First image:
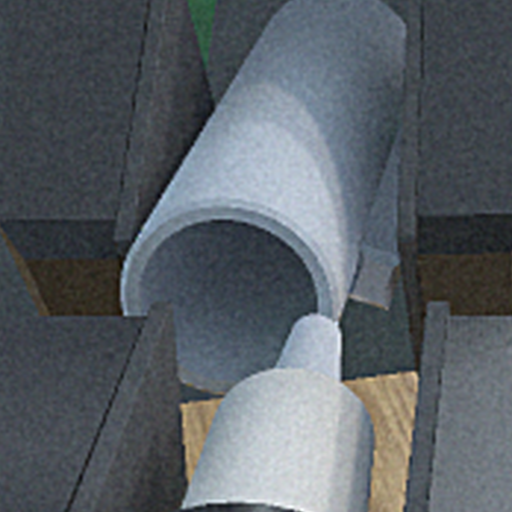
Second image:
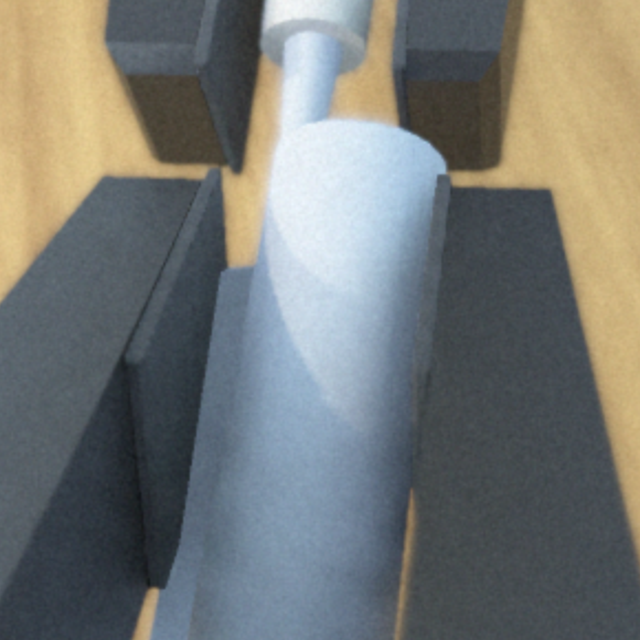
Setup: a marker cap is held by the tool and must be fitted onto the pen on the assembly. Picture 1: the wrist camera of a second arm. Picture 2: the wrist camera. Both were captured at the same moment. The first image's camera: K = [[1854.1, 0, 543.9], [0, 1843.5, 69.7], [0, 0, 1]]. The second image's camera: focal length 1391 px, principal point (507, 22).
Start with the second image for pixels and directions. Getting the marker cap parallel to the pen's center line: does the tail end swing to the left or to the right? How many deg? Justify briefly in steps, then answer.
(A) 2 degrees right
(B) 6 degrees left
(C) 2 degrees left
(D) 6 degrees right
Leading end at (361, 158)
20 mm back along its center line: (313, 492)
If it were straight, that would be at (327, 486)
The difference has a component of 12.7 px to the left
At about 18.92 px/mm, that's 12.7 / 18.92 = 0.7 mm
Its tail end leans asin(0.7 / 20) = 2° that way, so its leading end points to the right
So: A

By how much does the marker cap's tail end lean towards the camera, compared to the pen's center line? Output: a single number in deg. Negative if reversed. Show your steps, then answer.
If it were straight, the marker cap would be seen about 60° from end-on
It's seen about 64° from end-on
Its tail end leans 64 - 60 = 4° further from the camera, so its leading end points nearer to the camera
So: -4

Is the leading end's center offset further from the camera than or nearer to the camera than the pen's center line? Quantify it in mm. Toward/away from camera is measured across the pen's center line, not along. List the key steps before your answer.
The second image: leading end at (361, 158), pen at (298, 162)
The first image: leading end at (228, 301), pen at (316, 336)
Let g be the gap along the axis, d the offset away from the second image's camera, and s the offset to the right in the second image
s ≈ 3.8 mm
In the second image it looks -0.7 mm out along the axis: 0.87 g + 0.49 d - 0.01 s = -0.7
In the first image it looks 0.8 mm out along the axis: 0.52 g - 0.79 d - 0.33 s = 0.8
Solving: g = 0.5 mm, d = -2.3 mm
So: 2.3 mm nearer

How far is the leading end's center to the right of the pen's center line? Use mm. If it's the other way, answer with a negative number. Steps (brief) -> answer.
Leading end at (361, 158), pen at (298, 162)
Gap along the axis ≈ 0.5 mm
Pushed straight on, it lands at (362, 150)
Its miss has a component of 61.8 px to the right
Scale that way ≈ 16.27 px/mm
Offset = 61.8 / 16.27 = 3.8 mm
So: 3.8
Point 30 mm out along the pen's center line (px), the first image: (371, 90)
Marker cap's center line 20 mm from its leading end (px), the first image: (299, 147)
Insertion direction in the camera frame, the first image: [0.00, 0.38, -0.93]
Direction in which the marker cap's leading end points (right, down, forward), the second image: [0.07, -0.84, 0.54]
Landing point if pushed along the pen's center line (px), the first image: (226, 306)

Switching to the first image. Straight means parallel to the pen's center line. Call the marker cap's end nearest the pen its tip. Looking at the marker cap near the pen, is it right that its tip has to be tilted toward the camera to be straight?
No
